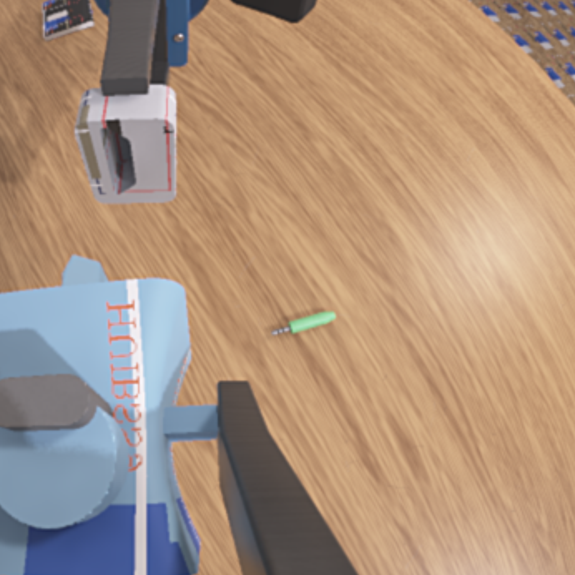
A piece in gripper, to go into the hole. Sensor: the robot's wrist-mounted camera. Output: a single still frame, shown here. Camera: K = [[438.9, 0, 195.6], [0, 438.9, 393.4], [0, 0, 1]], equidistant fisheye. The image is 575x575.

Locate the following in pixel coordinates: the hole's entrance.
(120, 163)
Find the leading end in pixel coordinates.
(97, 280)
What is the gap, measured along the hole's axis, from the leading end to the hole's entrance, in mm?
54 mm
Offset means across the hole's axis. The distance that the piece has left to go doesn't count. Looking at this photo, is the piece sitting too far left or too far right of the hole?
It's sitting too far left.
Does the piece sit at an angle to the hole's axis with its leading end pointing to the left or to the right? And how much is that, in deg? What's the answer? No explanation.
Left, 2°
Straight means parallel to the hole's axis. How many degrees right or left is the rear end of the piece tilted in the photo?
2° right.
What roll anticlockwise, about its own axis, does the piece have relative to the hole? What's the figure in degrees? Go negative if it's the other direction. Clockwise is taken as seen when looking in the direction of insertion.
3
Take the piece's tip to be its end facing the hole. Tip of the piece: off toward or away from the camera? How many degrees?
Away, 3°
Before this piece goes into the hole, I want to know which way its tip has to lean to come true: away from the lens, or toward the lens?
Toward the lens
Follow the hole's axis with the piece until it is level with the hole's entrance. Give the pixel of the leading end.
(113, 128)
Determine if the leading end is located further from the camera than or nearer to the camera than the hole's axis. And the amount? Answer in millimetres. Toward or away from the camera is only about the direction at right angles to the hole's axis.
Nearer, 18 mm
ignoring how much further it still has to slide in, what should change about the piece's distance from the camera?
make it farther
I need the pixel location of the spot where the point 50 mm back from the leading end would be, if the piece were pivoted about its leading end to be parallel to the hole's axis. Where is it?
(89, 478)
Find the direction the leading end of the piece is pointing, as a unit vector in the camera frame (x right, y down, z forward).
[-0.05, -0.98, 0.21]
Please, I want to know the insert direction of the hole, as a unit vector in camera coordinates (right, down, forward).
[0.00, -0.99, 0.17]
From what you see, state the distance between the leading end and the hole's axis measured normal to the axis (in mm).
19 mm
